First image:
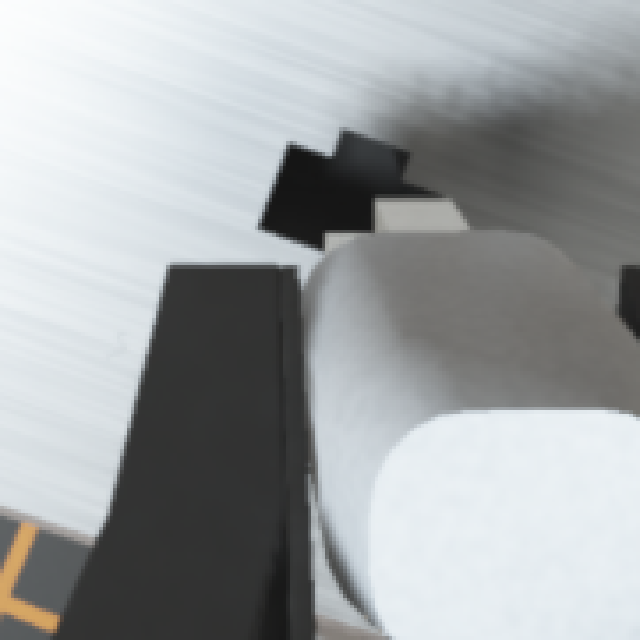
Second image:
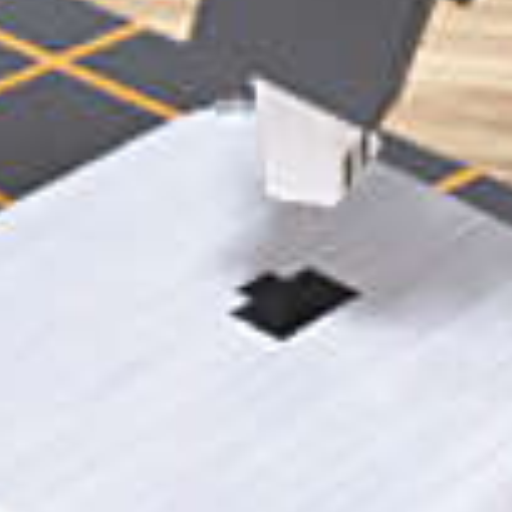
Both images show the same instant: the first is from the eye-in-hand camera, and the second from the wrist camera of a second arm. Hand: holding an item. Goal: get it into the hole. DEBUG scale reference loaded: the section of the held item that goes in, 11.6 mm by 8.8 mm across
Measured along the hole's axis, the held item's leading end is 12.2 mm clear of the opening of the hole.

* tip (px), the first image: [412, 282]
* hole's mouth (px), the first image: [350, 212]
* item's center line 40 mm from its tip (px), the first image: [519, 511]
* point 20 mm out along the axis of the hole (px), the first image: [367, 314]
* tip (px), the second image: [323, 175]
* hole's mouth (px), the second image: [295, 303]
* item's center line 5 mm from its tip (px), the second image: [322, 126]
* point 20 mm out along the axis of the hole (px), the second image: [306, 116]
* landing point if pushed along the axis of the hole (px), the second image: [316, 287]
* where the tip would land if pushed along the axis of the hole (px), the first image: [397, 223]
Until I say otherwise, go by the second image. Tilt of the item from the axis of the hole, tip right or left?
right
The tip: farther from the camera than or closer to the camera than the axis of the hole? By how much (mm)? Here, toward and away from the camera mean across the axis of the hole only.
farther, 3 mm
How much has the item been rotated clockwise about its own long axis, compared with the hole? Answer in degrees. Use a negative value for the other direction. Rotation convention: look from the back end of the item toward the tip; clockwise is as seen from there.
-20
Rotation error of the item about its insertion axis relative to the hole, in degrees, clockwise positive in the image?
-20
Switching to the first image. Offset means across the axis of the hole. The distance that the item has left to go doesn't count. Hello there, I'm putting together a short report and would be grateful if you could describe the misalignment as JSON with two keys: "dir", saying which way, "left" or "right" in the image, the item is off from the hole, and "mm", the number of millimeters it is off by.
{"dir": "right", "mm": 3}
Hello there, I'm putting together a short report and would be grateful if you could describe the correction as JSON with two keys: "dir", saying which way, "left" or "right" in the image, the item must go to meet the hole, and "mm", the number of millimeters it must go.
{"dir": "left", "mm": 3}
